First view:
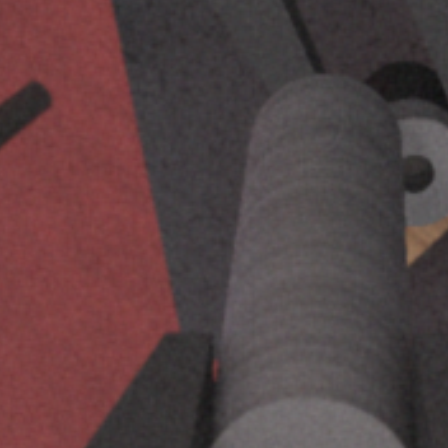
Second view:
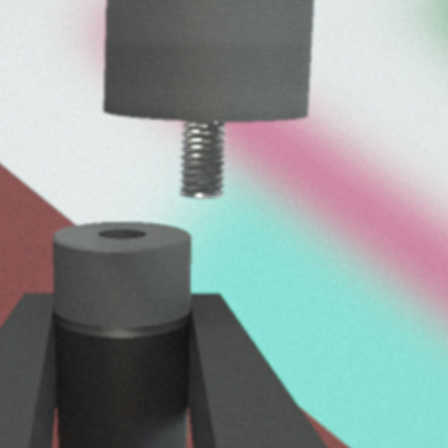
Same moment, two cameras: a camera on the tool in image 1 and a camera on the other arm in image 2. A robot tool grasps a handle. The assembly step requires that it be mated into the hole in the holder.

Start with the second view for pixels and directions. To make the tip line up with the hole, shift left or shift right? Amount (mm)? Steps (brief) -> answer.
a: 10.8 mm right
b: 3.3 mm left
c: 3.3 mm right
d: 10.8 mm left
Tip at (201, 195), hole at (122, 234)
Gap along the axis ≈ 8.6 mm
Pushed straight in, it lands at (199, 259)
Its miss has a component of 77.1 px right
Scale that way ≈ 7.12 px/mm
Offset = 77.1 / 7.12 = 10.8 mm
=> d
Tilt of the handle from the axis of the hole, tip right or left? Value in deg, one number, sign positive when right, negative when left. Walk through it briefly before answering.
Tip at (201, 195)
10 mm back along its center line: (204, 115)
If it were straight, that would be at (203, 115)
The difference has a component of 1.1 px right
At about 8.01 px/mm, that's 1.1 / 8.01 = 0.1 mm
Its rear end leans asin(0.1 / 10) = 1° that way, so its tip points left
=> -1
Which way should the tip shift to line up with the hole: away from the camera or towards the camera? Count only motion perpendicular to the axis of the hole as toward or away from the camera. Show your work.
The second view: tip at (201, 195), hole at (122, 234)
The first view: tip at (326, 130), hole at (414, 174)
Let g be the gap along the axis, d the offset away from the second view's camera, and s the offset to the right in the second view
s ≈ 10.8 mm
In the second view it looks 5.0 mm out along the axis: 0.98 g + 0.2 d - 0.01 s = 5.0
In the first view it looks -10.3 mm out along the axis: 0.33 g + 0.93 d + 0.17 s = -10.3
Solving: g = 8.5 mm, d = -16.1 mm
=> away
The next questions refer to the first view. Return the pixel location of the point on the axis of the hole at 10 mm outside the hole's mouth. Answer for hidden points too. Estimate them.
(417, 192)
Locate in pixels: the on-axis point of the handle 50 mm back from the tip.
(321, 237)
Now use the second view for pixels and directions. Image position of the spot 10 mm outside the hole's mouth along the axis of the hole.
(122, 166)
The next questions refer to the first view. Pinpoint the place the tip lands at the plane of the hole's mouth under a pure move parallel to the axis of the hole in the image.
(326, 116)
